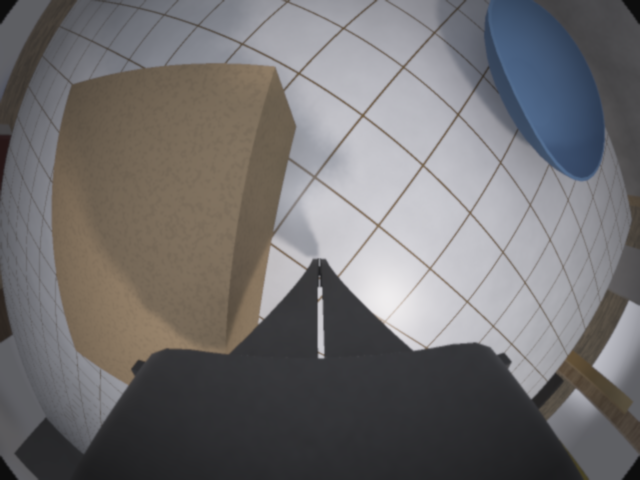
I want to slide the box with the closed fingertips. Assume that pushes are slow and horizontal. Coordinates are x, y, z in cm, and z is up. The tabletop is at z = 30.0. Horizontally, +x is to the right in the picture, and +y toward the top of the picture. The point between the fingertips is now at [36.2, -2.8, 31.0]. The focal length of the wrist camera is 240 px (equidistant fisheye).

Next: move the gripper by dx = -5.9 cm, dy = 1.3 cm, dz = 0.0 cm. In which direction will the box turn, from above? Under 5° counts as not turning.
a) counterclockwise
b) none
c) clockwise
b

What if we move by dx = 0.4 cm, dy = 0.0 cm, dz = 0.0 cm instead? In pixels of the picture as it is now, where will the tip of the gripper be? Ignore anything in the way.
[325, 263]

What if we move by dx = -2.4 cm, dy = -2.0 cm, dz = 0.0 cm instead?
[284, 291]
